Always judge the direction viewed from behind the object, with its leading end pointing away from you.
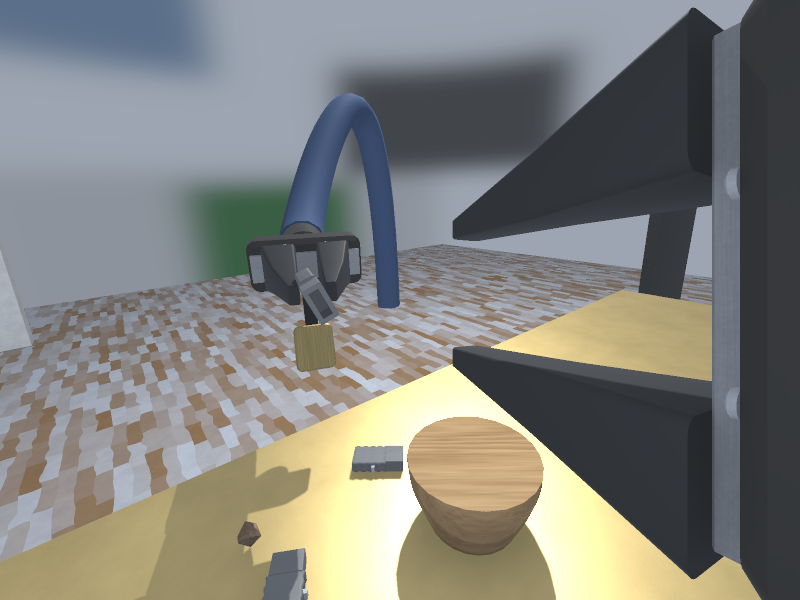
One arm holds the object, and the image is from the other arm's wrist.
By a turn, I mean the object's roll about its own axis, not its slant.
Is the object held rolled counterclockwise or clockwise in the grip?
clockwise
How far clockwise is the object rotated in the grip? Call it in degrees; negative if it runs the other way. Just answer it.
25
